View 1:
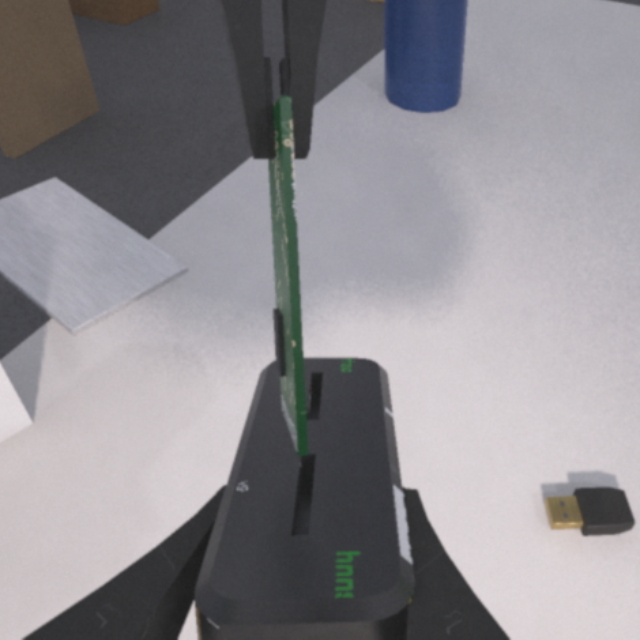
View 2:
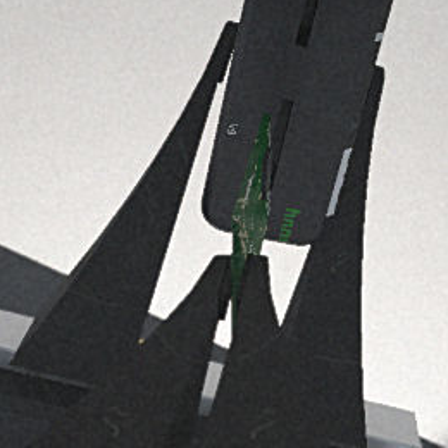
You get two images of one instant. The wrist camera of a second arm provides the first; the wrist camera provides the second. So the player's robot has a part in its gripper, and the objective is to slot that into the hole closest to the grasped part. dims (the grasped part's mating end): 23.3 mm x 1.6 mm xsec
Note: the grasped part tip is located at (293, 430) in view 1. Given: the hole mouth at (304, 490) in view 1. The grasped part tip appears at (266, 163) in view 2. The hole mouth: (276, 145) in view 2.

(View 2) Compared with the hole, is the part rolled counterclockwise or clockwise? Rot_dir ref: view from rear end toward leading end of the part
Counterclockwise
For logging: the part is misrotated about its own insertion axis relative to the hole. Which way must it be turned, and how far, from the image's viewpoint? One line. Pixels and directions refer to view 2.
clockwise 12 degrees
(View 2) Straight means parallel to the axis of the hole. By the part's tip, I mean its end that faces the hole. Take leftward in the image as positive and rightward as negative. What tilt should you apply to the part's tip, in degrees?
2°
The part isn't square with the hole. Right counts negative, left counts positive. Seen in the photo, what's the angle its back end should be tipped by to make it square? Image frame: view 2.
-2°
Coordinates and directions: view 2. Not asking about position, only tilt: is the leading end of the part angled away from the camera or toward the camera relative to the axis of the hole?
Away
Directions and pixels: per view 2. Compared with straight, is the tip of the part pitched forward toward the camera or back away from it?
The tip is pitched back away from the camera.
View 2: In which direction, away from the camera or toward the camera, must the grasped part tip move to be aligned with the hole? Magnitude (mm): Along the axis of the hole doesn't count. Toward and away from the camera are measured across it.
Away, 1.3 mm
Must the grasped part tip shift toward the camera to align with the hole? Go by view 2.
No
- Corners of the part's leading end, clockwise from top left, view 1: (281, 410), (290, 409), (308, 455), (298, 456)
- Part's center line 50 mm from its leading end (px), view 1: (278, 135)
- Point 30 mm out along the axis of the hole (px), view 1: (303, 334)
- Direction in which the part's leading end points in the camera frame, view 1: [0.02, 0.98, 0.19]
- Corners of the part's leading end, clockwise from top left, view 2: (263, 113), (270, 113), (269, 212), (262, 212)
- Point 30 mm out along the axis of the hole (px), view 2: (267, 215)
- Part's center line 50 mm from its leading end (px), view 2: (239, 270)
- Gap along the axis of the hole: 11.5 mm
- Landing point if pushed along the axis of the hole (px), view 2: (270, 139)
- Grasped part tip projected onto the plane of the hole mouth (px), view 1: (294, 487)
